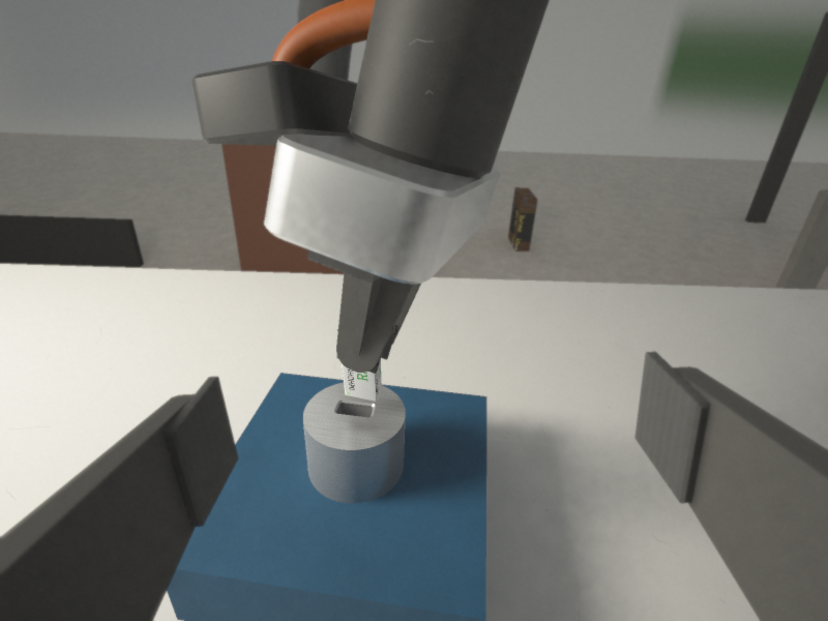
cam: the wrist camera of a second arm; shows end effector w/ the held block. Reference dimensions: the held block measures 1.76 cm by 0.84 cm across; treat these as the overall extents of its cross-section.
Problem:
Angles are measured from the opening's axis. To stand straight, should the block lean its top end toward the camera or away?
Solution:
away

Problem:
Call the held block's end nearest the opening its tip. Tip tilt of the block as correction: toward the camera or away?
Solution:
As correction, the tip should be tilted 10° toward the camera.

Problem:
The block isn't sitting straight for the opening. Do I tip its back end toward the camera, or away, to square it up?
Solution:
Away

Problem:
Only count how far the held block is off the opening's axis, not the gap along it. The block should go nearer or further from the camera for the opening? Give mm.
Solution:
Further, 1 mm.

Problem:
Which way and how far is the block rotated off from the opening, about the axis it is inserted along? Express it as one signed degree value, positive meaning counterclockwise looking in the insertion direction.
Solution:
-6°

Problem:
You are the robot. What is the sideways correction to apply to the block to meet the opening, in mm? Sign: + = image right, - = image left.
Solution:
-5 mm

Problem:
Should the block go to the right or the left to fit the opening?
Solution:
It should go to the left.
